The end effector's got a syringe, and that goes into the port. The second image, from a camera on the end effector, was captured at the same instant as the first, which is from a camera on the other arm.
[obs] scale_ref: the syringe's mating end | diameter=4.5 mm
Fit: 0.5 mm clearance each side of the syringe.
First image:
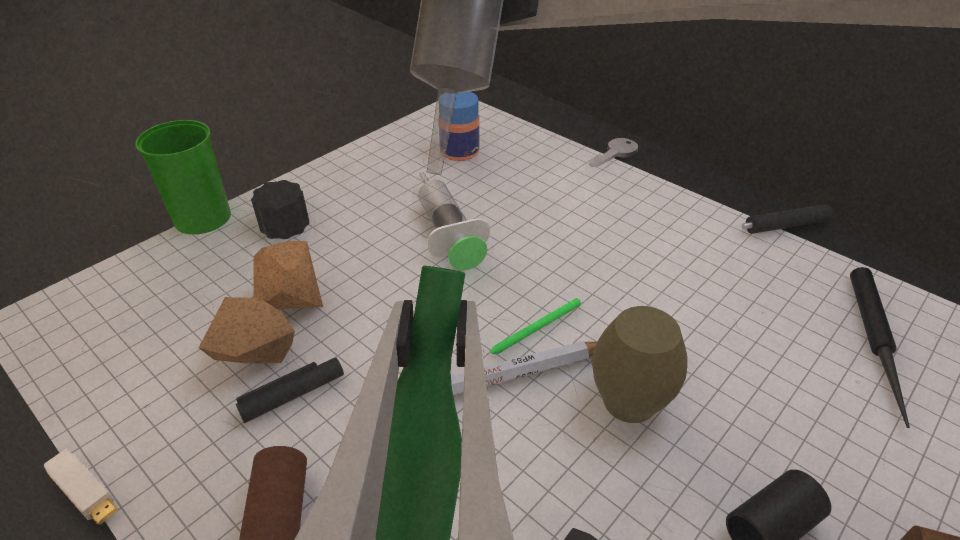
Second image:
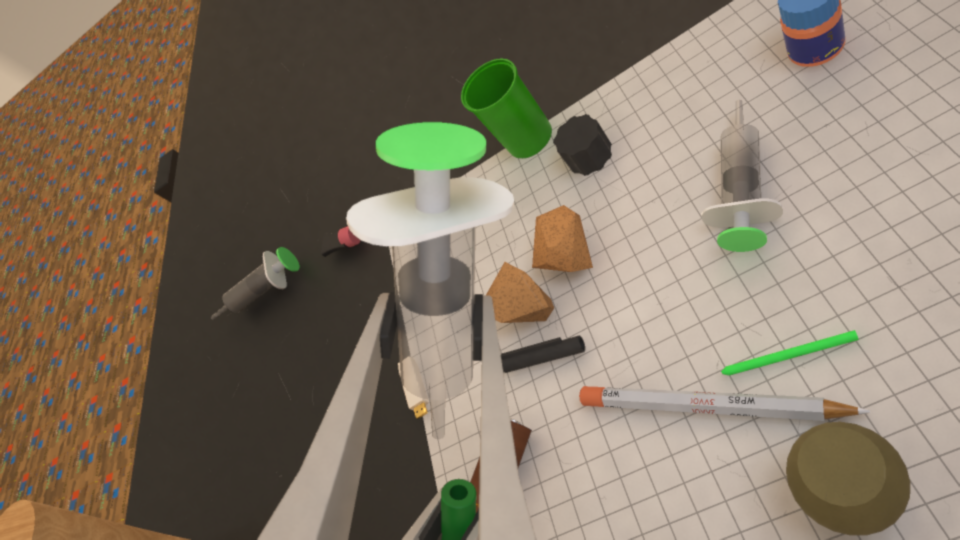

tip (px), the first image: (434, 173)
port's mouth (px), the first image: (444, 268)
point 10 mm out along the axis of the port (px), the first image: (450, 228)
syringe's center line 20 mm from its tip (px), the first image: (447, 89)
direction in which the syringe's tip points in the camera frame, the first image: [-0.16, 0.99, 0.02]
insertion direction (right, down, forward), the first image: [-0.16, 0.99, 0.02]
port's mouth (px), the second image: (458, 492)
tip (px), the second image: (438, 434)
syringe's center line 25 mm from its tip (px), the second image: (436, 367)
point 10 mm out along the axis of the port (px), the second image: (458, 470)
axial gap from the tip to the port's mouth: 22 mm
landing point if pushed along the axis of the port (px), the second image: (439, 485)
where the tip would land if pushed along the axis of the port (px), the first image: (419, 264)

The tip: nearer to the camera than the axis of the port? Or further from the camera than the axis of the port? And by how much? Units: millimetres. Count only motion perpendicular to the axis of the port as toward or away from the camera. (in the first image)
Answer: 2 mm nearer

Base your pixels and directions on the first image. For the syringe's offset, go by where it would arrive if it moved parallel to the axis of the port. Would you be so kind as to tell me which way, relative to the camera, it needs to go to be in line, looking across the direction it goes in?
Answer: Away from the camera

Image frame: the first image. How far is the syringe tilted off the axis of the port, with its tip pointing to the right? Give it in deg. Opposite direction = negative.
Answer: 0
